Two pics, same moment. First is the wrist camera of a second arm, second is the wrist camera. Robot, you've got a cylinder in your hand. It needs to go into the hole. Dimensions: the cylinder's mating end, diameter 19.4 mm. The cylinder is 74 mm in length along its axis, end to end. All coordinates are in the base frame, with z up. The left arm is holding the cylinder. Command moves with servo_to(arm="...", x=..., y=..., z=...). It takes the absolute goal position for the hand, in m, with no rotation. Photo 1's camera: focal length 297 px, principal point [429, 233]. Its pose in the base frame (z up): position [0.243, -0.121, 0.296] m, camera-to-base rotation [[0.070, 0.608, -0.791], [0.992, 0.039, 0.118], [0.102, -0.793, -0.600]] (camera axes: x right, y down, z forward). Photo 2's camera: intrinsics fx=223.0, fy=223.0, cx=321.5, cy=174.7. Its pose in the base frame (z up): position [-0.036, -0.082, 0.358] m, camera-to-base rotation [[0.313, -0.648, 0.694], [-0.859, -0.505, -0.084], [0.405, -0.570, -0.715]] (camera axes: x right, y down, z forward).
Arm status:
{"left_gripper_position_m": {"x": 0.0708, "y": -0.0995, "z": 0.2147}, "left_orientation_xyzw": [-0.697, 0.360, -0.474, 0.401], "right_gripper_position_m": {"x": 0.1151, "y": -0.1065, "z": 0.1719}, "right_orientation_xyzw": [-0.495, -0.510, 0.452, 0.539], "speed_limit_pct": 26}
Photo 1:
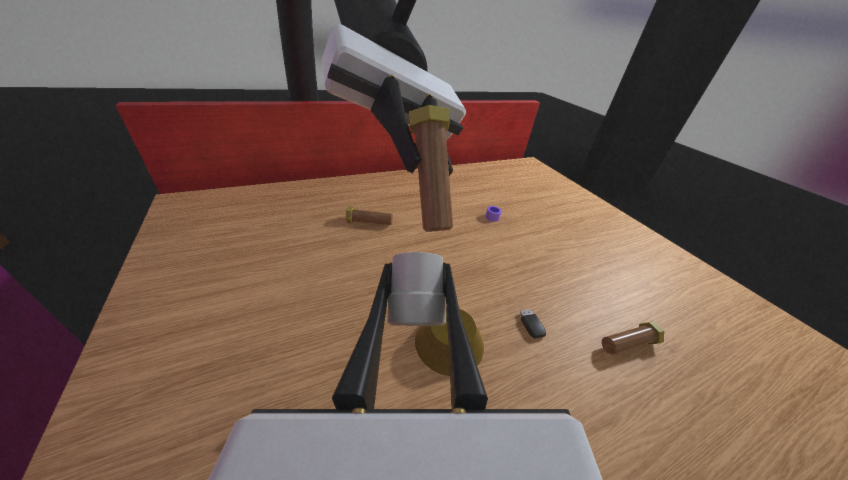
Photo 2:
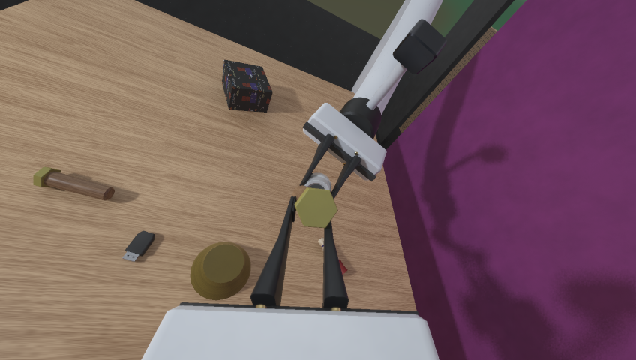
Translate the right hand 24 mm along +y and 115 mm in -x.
servo_to(arm="right", x=0.0001, y=-0.0825, z=0.1719)
